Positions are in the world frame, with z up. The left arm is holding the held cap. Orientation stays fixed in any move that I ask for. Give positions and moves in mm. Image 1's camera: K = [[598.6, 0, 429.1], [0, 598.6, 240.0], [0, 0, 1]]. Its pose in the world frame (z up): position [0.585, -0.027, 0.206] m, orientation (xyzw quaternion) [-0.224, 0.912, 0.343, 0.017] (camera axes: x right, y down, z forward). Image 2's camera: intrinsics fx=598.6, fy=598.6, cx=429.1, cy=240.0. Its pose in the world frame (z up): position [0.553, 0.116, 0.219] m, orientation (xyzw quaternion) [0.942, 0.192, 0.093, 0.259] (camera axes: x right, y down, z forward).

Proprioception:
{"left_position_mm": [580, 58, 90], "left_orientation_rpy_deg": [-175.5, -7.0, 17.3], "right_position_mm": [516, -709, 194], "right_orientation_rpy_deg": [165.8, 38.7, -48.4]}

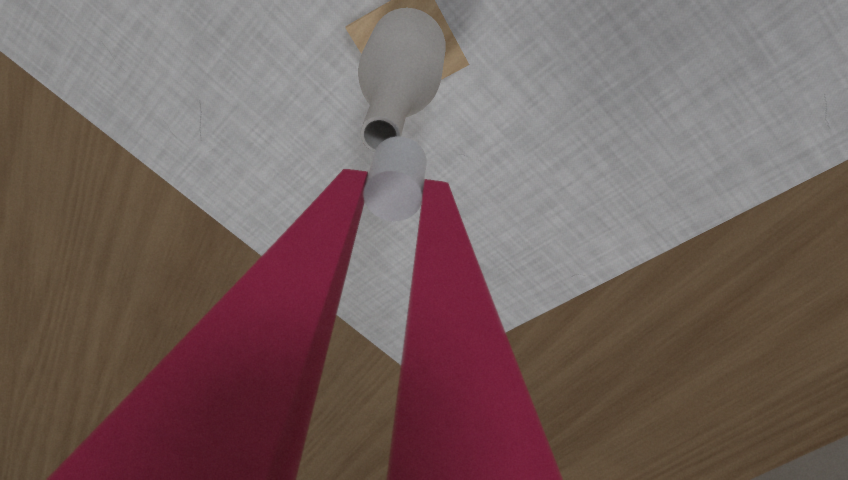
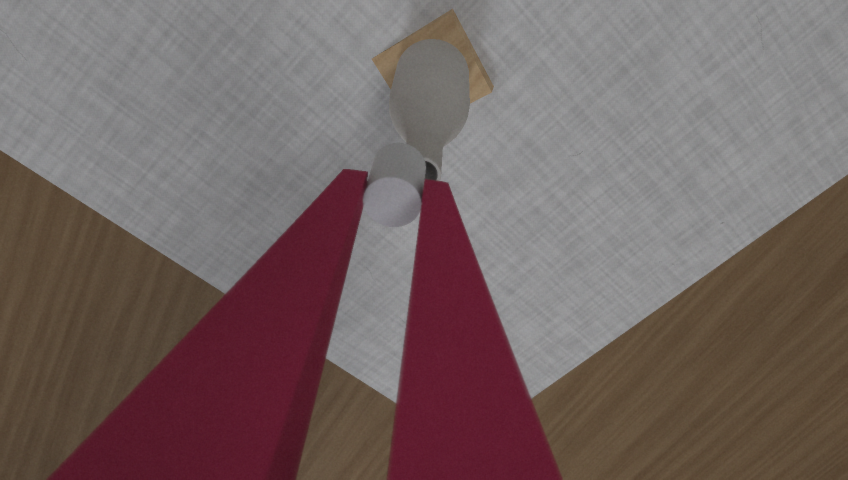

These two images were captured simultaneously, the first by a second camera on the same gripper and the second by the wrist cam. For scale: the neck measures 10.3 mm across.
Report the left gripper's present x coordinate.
580
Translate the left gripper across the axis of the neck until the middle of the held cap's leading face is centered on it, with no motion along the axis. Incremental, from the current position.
[7, -2, 0]
